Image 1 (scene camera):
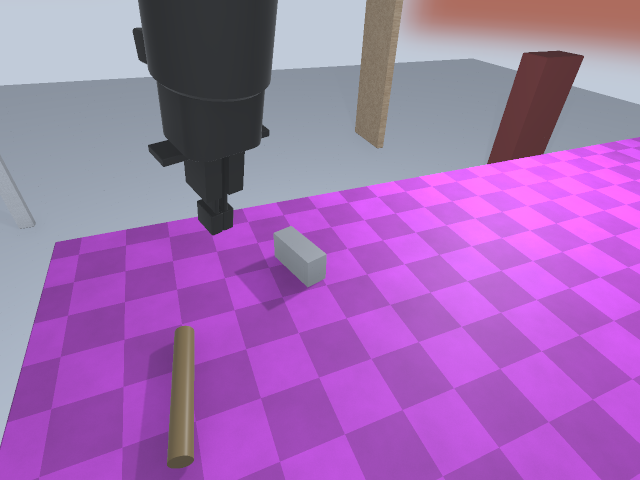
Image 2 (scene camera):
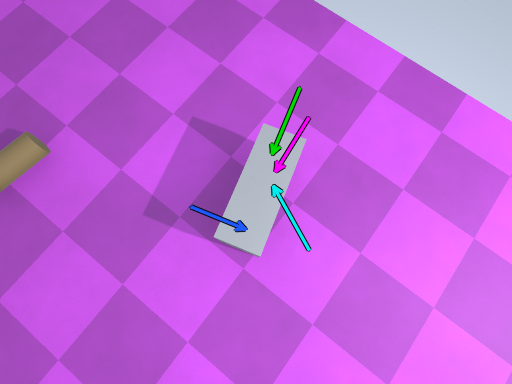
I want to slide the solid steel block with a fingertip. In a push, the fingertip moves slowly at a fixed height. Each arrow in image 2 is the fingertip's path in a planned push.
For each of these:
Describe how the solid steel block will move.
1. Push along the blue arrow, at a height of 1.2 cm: It slides, and turns counterclockwise by about 30° (seen from above).
